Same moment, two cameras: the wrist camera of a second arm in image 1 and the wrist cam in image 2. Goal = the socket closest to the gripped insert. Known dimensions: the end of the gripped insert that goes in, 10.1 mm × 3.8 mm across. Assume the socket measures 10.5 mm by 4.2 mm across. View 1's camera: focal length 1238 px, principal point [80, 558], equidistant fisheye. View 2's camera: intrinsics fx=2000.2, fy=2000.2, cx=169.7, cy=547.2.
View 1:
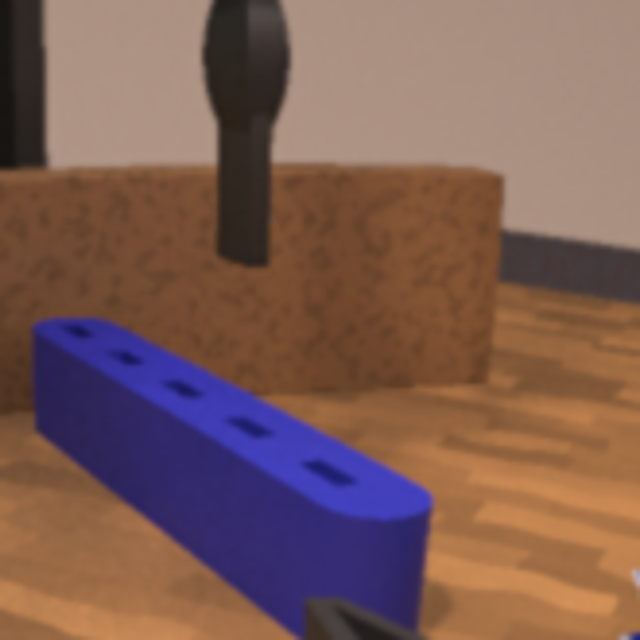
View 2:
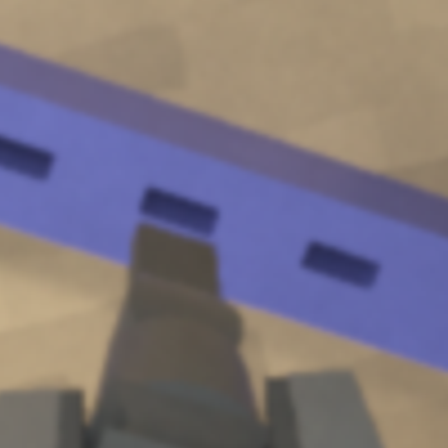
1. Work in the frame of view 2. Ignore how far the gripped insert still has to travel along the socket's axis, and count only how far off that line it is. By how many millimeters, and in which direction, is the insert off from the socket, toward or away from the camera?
4.5 mm toward the camera
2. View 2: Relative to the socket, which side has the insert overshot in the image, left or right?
Left
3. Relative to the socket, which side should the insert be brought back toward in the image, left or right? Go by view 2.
Right
